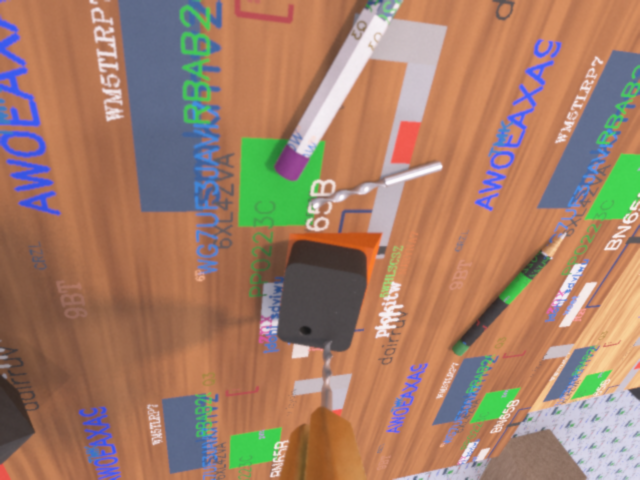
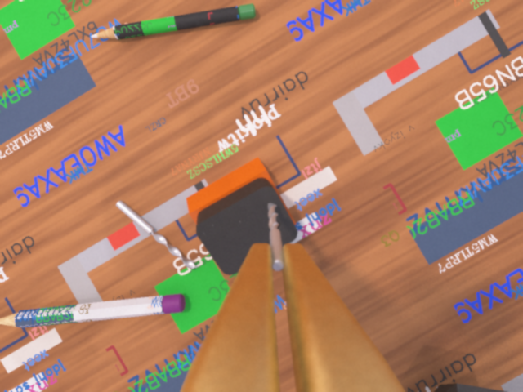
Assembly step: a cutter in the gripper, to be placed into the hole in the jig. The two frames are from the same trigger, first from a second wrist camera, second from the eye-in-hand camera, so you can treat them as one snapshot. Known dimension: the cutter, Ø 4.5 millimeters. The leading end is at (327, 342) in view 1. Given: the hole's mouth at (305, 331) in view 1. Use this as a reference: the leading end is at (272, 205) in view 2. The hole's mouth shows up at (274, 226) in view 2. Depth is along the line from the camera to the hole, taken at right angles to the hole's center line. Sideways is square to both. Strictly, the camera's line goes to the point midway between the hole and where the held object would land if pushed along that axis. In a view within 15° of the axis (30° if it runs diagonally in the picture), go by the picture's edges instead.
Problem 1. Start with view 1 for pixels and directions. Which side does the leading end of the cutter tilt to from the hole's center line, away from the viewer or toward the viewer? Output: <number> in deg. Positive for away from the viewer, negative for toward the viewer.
8
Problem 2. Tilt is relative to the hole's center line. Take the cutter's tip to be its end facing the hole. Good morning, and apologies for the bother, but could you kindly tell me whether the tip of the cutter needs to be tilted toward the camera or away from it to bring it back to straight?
Toward
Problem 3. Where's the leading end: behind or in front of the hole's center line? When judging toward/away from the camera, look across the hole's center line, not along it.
behind
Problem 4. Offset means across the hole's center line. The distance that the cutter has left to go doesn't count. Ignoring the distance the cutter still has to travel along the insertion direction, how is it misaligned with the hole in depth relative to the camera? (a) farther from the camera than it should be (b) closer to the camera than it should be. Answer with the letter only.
a
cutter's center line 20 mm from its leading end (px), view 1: (327, 372)
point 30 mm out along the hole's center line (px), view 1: (296, 384)
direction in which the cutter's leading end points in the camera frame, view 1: [0.03, -0.41, 0.91]
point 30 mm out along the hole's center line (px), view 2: (287, 252)
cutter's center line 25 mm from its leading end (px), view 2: (274, 225)
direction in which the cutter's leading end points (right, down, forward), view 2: [0.00, -0.35, 0.94]
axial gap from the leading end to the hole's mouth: 0.4 mm
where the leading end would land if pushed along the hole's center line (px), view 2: (272, 205)
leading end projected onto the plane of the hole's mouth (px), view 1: (327, 342)
